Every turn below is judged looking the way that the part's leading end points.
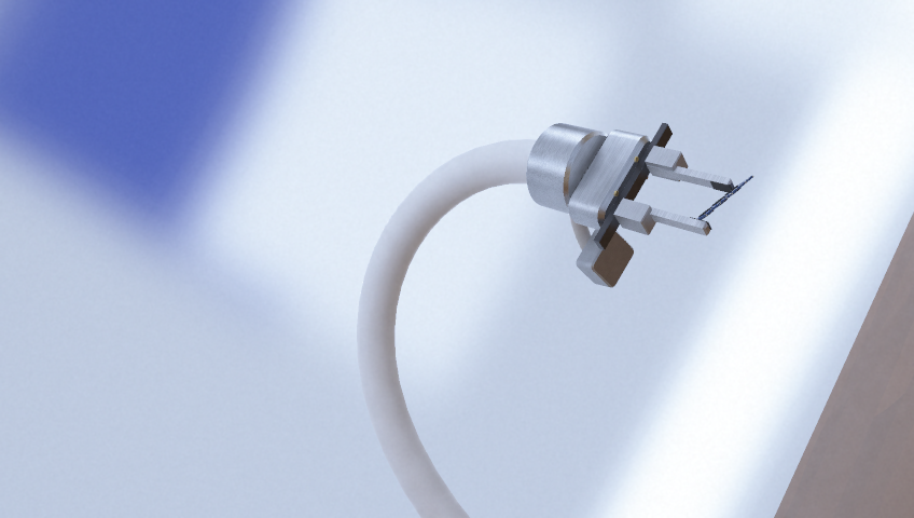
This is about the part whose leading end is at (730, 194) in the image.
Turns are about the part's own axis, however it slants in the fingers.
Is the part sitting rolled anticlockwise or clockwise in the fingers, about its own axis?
anticlockwise
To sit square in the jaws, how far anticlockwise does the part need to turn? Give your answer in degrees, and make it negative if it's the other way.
-20
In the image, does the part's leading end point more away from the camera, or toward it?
toward
